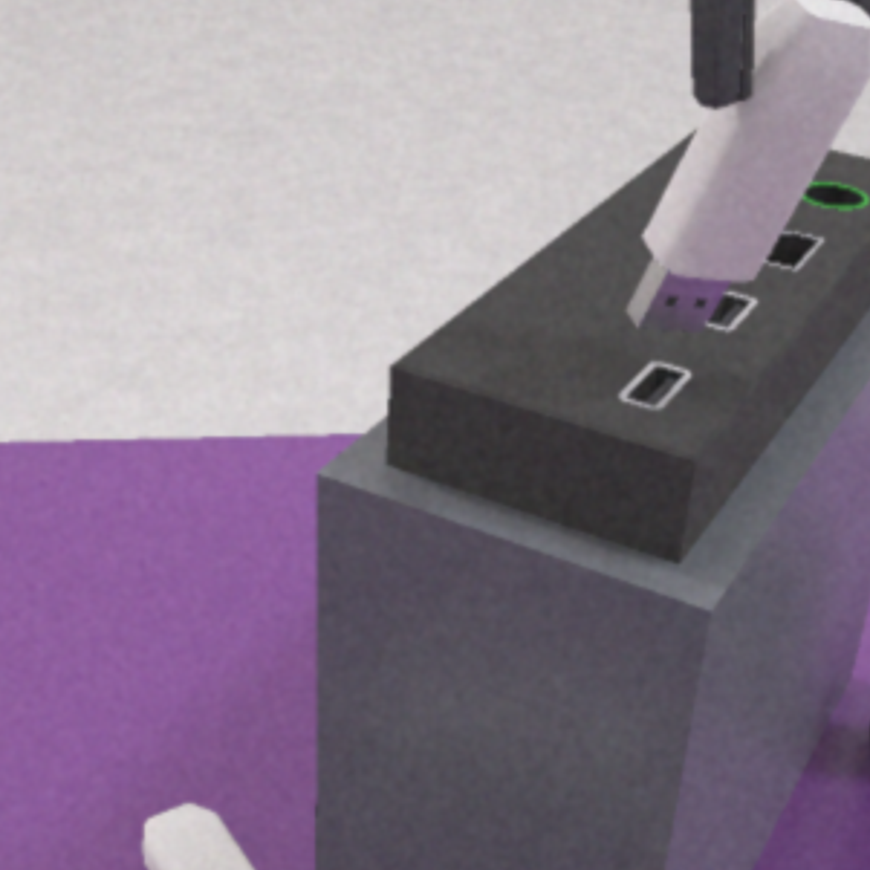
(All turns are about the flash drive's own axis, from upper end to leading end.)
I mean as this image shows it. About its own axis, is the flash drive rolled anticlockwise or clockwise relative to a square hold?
Clockwise
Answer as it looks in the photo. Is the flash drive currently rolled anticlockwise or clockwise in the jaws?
Clockwise
